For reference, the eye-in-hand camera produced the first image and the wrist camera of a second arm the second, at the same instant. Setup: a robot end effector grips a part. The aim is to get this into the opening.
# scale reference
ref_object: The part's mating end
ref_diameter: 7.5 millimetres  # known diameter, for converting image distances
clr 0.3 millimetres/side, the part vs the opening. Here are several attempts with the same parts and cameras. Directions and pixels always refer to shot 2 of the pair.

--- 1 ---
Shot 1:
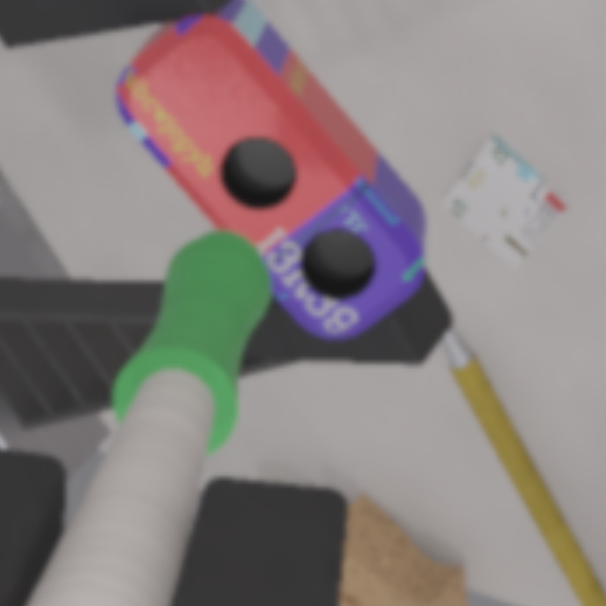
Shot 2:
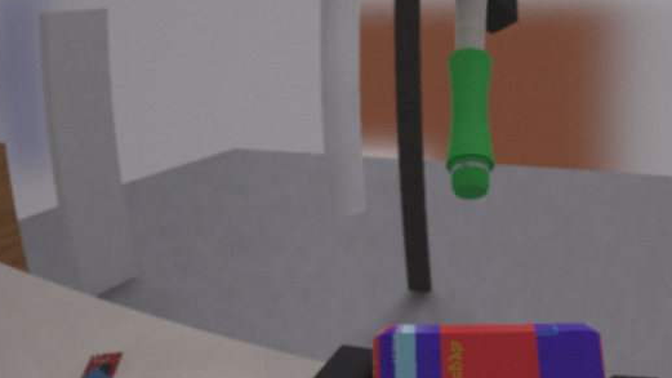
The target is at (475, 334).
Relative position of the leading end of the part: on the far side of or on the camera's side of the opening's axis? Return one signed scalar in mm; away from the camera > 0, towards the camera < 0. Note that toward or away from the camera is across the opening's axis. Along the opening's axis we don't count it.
0.0

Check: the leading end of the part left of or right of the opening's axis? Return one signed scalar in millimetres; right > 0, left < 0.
0.0

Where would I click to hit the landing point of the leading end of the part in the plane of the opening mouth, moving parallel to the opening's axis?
(475, 334)

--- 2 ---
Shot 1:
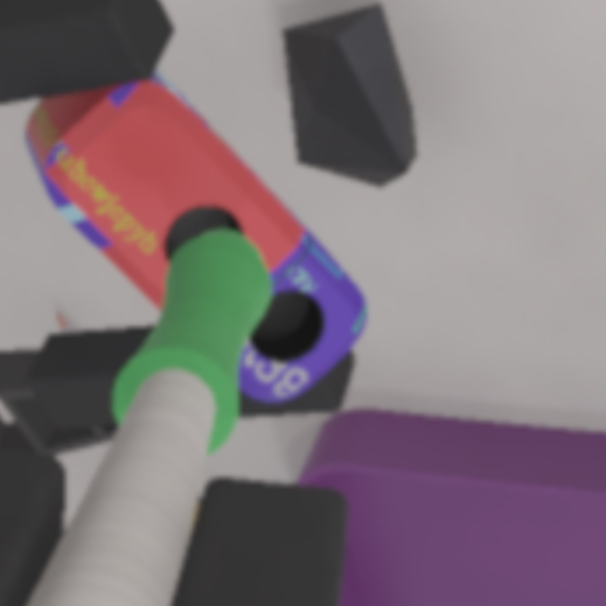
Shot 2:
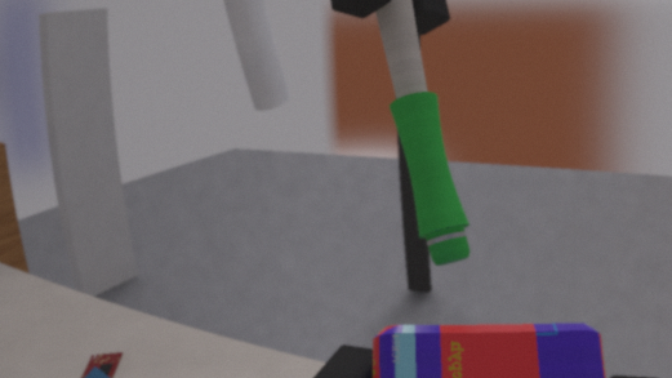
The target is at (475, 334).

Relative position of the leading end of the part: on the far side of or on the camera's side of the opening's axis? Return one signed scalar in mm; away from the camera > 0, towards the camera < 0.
1.1

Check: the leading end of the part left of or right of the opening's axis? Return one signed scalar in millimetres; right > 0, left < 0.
-3.8

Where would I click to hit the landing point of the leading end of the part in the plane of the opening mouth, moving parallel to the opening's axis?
(455, 336)

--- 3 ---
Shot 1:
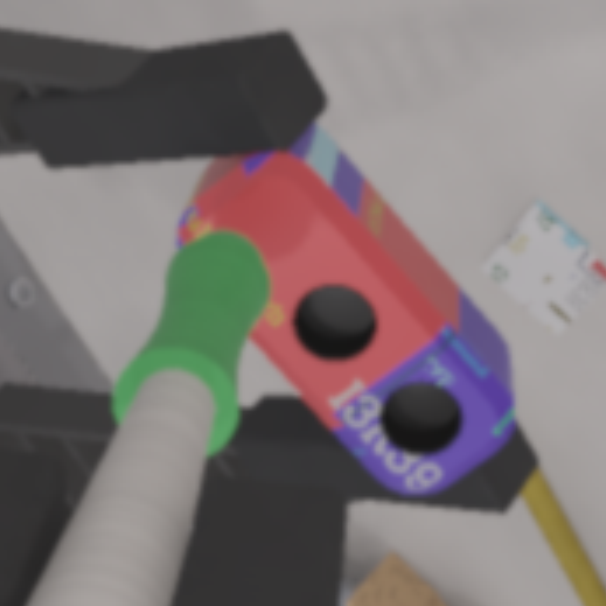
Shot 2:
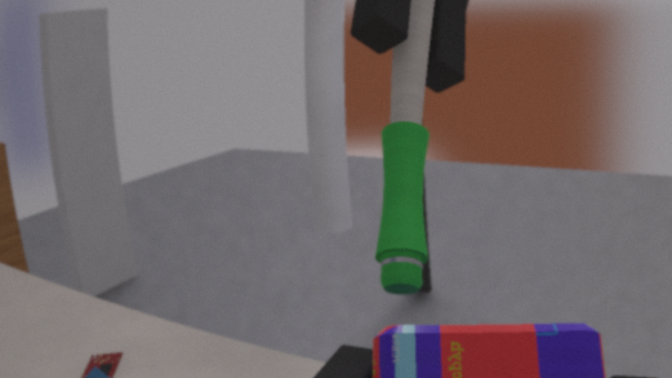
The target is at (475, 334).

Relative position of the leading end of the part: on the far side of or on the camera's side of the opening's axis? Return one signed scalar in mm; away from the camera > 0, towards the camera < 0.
-2.1

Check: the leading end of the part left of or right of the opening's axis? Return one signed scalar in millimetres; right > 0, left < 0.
-13.2

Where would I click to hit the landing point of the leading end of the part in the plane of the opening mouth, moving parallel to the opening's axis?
(401, 332)

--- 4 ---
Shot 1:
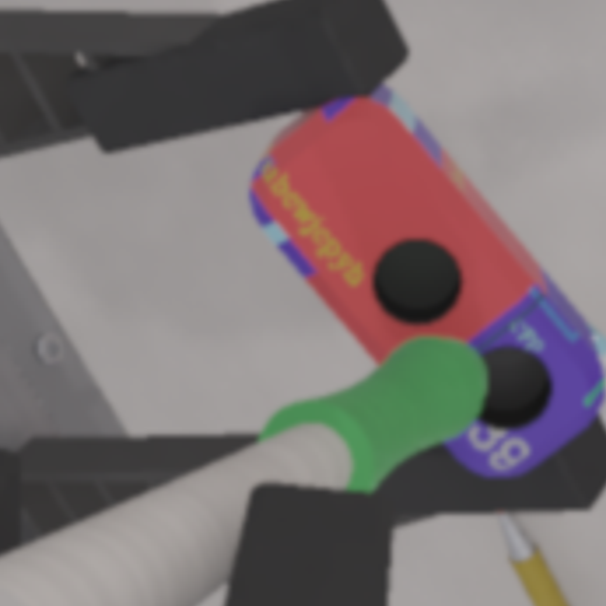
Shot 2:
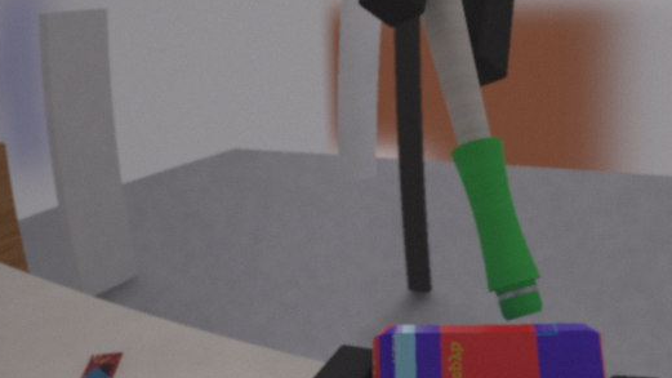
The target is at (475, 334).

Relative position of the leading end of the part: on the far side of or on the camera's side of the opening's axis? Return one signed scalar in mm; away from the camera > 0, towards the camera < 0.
-1.5

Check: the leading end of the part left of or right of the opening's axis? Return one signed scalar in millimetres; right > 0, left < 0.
8.9

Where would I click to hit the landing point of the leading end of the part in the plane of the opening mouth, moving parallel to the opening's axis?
(525, 330)
